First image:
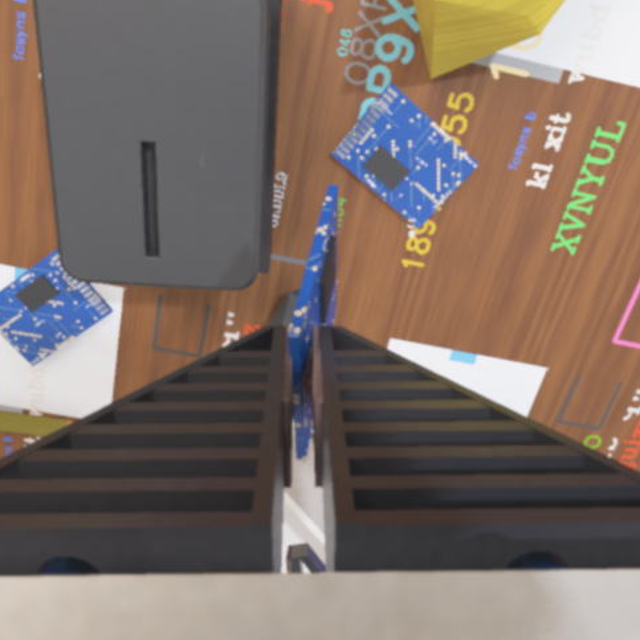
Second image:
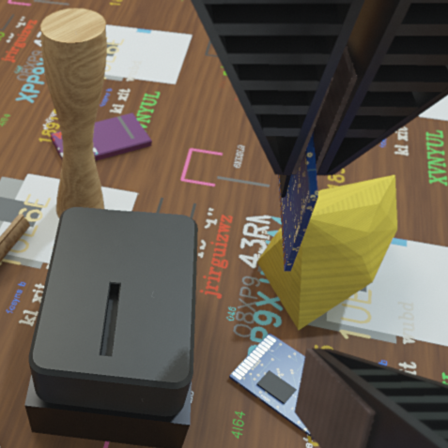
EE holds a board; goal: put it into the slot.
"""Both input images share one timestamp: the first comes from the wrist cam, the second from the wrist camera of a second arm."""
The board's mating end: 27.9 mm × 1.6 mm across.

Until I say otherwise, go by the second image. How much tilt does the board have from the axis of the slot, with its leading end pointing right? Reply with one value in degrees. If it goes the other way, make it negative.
7
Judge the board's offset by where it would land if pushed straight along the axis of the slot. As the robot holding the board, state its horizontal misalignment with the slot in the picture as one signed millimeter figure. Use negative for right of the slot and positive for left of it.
-43.5 mm
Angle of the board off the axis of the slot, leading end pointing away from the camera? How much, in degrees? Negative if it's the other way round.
20
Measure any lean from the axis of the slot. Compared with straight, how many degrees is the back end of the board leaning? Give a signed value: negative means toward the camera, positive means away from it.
-20°
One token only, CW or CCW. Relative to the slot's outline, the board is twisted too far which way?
CCW
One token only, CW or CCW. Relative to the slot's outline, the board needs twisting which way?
CW
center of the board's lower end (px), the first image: (333, 248)
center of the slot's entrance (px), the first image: (149, 202)
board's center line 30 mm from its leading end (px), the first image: (307, 363)
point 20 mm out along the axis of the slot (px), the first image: (130, 223)
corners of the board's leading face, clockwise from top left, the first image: (329, 184), (338, 184), (337, 304), (329, 303)
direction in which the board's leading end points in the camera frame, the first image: [0.16, -0.66, 0.73]
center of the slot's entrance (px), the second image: (110, 317)
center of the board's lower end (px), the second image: (284, 222)
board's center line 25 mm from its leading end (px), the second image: (298, 170)
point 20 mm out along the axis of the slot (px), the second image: (111, 279)
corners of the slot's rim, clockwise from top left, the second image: (110, 282), (120, 283), (110, 355), (100, 354)
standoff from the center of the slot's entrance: 44.5 mm
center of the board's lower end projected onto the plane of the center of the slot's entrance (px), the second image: (245, 319)
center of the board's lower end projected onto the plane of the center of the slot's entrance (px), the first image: (325, 194)
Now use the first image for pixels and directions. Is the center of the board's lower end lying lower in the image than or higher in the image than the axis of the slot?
higher
